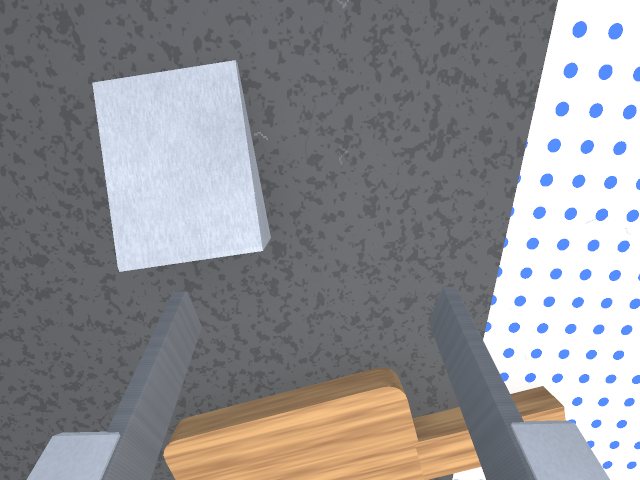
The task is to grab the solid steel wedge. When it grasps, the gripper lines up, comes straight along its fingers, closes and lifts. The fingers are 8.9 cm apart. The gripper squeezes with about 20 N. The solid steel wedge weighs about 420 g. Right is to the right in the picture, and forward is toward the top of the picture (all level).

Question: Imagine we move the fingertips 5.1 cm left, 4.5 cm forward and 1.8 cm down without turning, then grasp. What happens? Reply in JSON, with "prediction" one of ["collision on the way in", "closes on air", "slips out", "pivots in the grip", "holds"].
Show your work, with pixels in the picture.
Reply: Open fingertips: (67, 181) and (297, 179)
Their height above the table: 1.5 cm
Way in: clear.
The fingers overlap it by 0.9 cm from their tips.
Width at the pads: 5.9 cm
Once gripped, the pads press on it about 10° from head-on.
Weight: about 420 g
Center of mass: (188, 189)
The pads can hold that.
Answer: {"prediction": "holds"}

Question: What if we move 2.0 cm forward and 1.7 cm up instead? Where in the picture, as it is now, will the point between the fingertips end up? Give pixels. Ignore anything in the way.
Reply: (316, 272)
